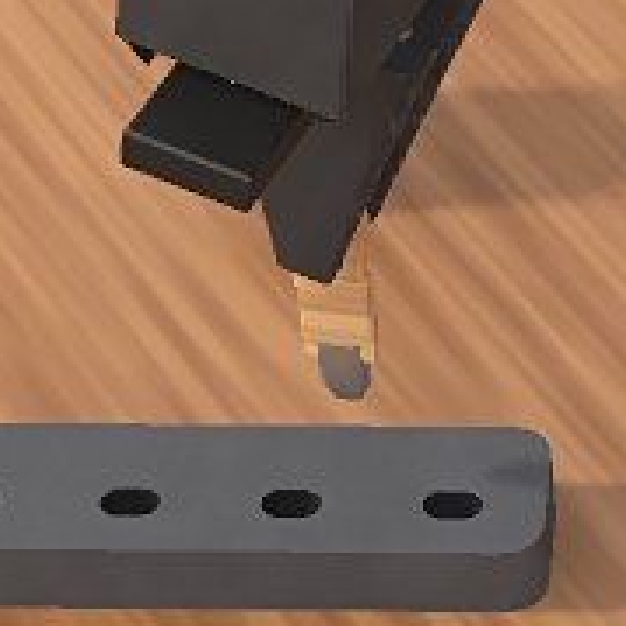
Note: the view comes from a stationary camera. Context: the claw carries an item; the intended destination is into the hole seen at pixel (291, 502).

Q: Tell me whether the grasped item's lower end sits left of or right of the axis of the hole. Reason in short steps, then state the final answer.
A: Tip at (348,393), hole at (291,502)
Gap along the axis ≈ 16.5 mm
Pushed straight in, it lands at (359,476)
Its miss has a component of 70.8 px right
Scale that way ≈ 6.98 px/mm
Offset = 70.8 / 6.98 = 10.1 mm
Answer: Right
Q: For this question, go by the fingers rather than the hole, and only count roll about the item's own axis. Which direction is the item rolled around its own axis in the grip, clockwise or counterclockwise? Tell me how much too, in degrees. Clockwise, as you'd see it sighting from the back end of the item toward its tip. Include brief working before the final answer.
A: Across its tip, its midline runs from (333,391) to (363,394)
Square in the fingers, that would run from (334,389) to (362,396)
So it's rolled about 8° counterclockwise
Answer: Counterclockwise, 8°
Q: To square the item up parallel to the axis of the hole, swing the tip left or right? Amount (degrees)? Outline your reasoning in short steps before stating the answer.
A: Tip at (348,393)
20 mm back along its center line: (335,287)
If it were straight, that would be at (335,286)
The difference has a component of 0.2 px left
At about 7.27 px/mm, that's 0.2 / 7.27 = 0.0 mm
Its back end leans asin(0.0 / 20) = 0° that way
Answer: 0°
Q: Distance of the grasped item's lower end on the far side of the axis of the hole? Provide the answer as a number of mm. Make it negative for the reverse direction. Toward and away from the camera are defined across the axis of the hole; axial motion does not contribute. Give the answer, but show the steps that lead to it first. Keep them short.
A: Tip at (348,393), hole at (291,502)
Gap along the axis ≈ 16.5 mm
Pushed straight in, it lands at (359,476)
Its miss has a component of 16.7 px away from the camera
Scale that way ≈ 4.82 px/mm
Offset = 16.7 / 4.82 = 3.5 mm
Answer: 3.5
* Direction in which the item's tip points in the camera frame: [0.03, 0.69, 0.72]
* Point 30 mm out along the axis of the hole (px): (269,348)
